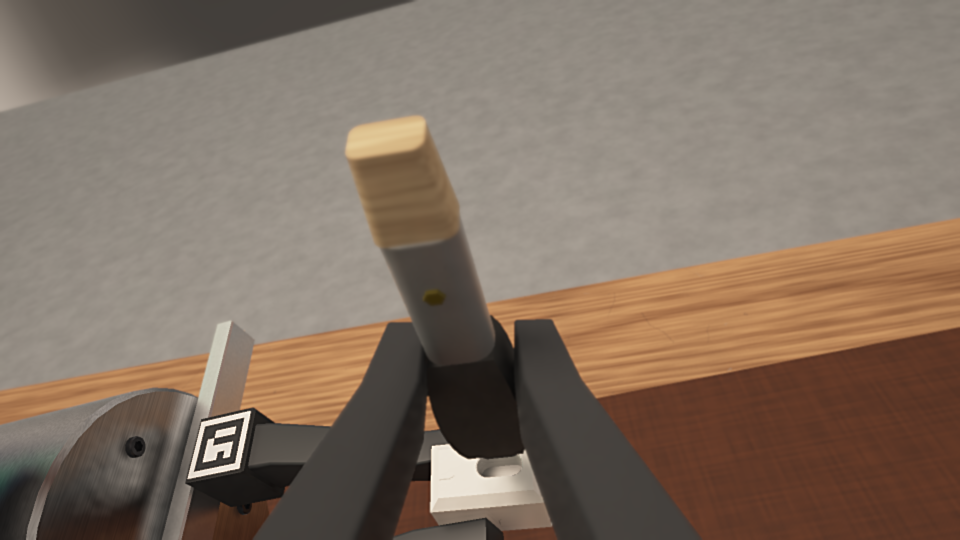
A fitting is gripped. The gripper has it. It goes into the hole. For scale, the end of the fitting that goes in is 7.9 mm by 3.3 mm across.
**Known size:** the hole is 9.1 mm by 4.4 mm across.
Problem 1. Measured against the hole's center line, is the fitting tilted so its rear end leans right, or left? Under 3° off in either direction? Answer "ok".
ok

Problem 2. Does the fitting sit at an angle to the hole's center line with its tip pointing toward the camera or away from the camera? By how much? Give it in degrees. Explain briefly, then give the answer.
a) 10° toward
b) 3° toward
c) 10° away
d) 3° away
Tip at (499, 450)
50 mm back along its center line: (437, 279)
If it were straight, that would be at (443, 291)
The difference has a component of 13.9 px away from the camera
At about 5.85 px/mm, that's 13.9 / 5.85 = 2.4 mm
Its rear end leans asin(2.4 / 50) = 3° that way, so its tip points toward the camera
Answer: b

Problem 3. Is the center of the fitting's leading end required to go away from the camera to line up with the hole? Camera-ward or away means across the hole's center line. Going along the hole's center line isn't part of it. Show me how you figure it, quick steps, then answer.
Tip at (499, 450), hole at (499, 465)
Gap along the axis ≈ 8.6 mm
Pushed straight in, it lands at (506, 468)
Its miss has a component of 5.7 px toward the camera
Scale that way ≈ 4.83 px/mm
Offset = 5.7 / 4.83 = 1.2 mm
Answer: Yes

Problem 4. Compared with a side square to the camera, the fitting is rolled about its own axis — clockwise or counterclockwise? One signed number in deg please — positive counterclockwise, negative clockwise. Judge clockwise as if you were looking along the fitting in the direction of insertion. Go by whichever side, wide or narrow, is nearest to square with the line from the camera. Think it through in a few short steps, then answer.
Across its tip, its midline runs from (479, 452) to (520, 447)
Square to the camera, that would run from (480, 457) to (519, 442)
So it's rolled about 16° clockwise
Answer: -16

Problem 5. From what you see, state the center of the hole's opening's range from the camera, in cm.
14.1 cm

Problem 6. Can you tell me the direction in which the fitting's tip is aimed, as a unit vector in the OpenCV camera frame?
[0.19, 0.65, 0.74]

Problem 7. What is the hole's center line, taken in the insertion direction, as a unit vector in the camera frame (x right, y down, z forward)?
[0.17, 0.62, 0.77]

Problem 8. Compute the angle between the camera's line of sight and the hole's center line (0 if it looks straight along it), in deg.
24°

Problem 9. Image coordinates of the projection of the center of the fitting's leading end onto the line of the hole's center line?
(492, 446)
